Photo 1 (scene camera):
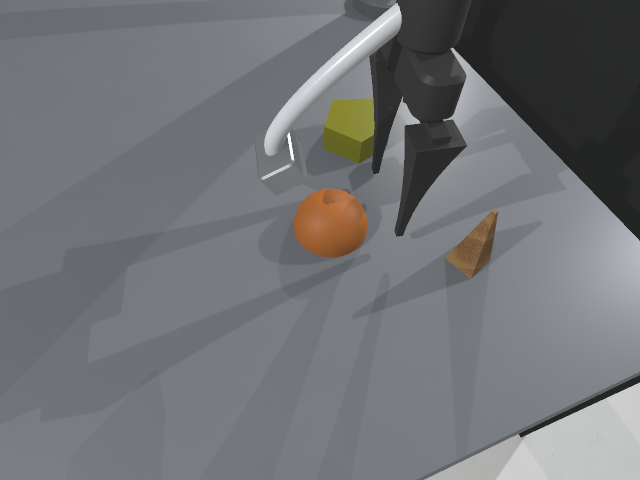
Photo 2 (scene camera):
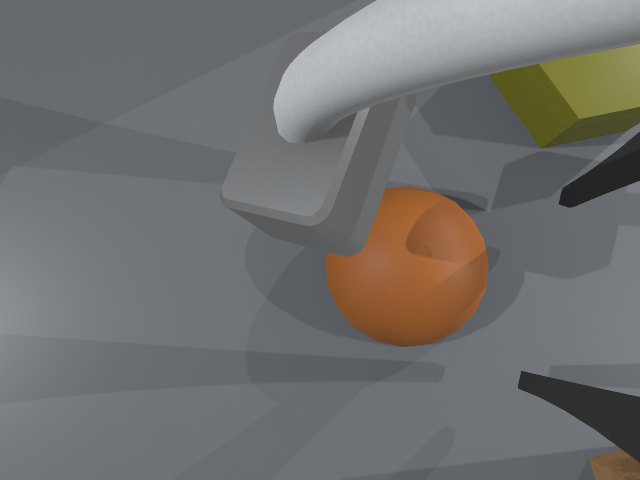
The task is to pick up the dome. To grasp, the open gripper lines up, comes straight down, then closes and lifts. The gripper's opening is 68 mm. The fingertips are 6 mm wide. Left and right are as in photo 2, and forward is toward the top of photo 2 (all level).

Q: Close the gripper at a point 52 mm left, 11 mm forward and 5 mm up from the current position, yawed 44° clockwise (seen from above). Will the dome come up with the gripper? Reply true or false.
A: false
